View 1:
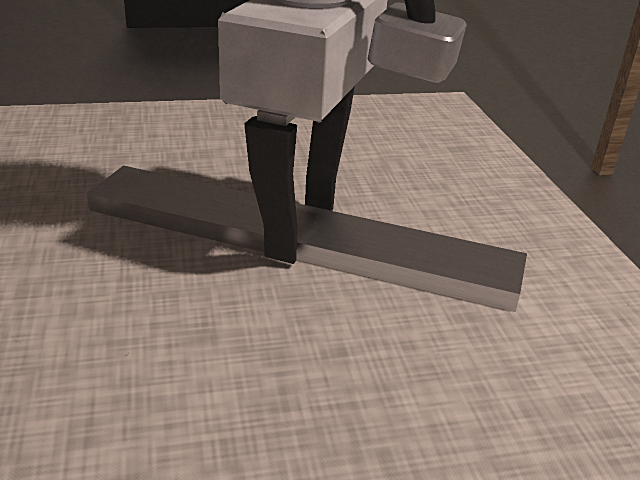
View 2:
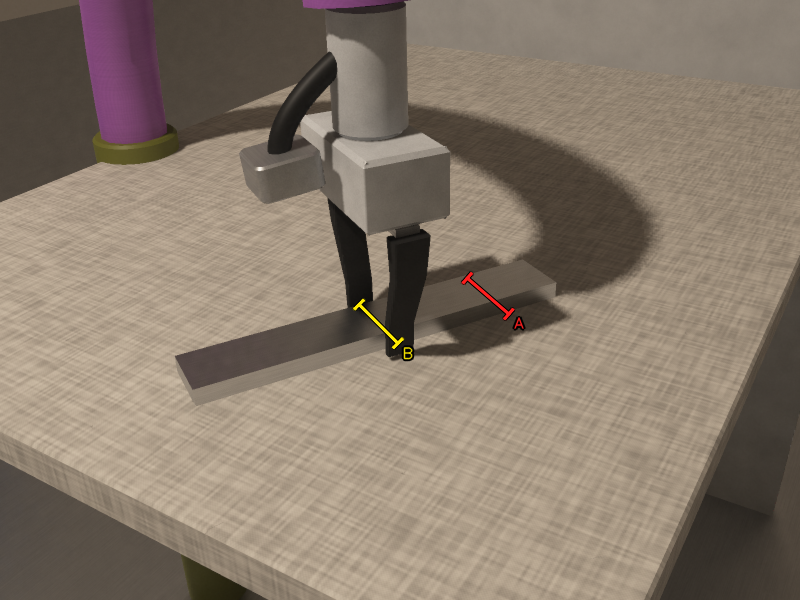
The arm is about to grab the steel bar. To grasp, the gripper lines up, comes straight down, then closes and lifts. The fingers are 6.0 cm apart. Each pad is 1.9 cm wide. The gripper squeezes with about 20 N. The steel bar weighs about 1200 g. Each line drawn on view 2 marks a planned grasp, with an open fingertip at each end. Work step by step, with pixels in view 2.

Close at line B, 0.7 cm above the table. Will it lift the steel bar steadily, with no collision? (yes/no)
Open fingertips: (359, 304) and (397, 343)
Way in: clear.
The fingers overlap it by 0.5 cm from their tips.
Width at the pads: 4.2 cm
Once gripped, the pads press on it head-on.
Weight: about 1200 g
Center of mass: (377, 324), 0.1 cm horizontally from the middle of where it's gripped
The pads can hold that.
Answer: yes
